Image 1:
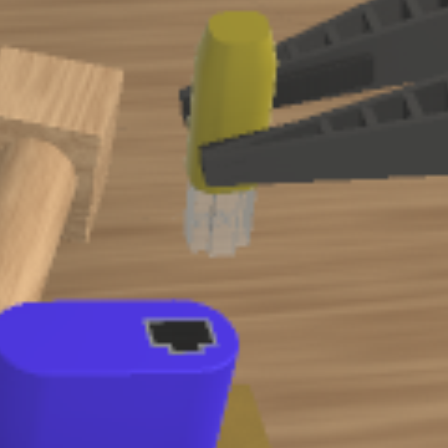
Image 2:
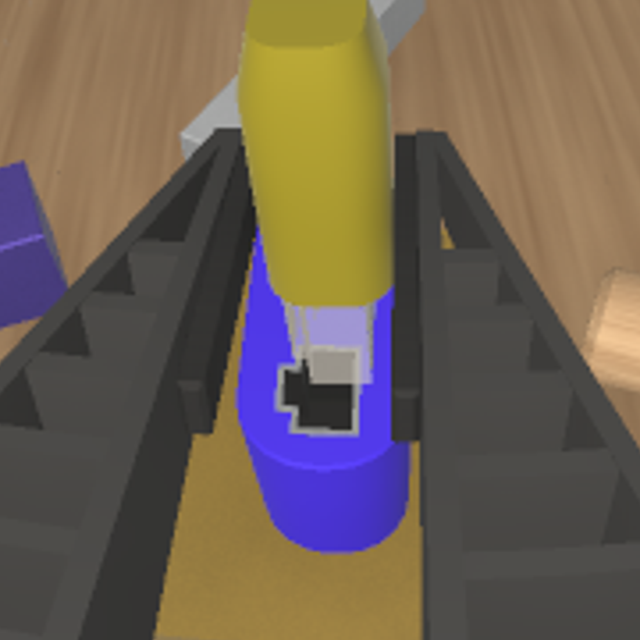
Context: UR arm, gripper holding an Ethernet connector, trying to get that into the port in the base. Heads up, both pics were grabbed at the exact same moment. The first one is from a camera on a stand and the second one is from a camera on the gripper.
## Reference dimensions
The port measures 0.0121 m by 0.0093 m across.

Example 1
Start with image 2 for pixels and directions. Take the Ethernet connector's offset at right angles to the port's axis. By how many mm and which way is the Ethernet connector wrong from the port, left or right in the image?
2.7 mm right
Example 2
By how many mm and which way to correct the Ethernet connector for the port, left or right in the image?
2.7 mm left
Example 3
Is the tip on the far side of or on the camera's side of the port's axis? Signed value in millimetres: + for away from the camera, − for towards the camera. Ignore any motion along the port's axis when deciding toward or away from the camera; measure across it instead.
-4.8
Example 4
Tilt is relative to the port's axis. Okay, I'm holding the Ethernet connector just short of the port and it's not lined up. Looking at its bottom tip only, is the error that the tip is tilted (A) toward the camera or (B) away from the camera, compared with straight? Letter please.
A
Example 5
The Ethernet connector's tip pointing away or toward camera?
toward
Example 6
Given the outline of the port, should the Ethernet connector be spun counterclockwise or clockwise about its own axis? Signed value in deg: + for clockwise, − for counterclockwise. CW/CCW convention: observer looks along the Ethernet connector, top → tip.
-0.2
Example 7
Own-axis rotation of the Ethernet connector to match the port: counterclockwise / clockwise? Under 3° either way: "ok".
ok
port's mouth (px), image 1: (180, 332)
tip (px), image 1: (216, 239)
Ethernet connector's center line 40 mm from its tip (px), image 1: (236, 56)
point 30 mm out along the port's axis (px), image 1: (206, 204)
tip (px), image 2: (344, 344)
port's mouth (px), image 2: (326, 389)
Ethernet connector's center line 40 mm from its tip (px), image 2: (312, 66)
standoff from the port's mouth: 19.9 mm
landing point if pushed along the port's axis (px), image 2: (350, 419)
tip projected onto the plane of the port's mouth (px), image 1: (198, 322)
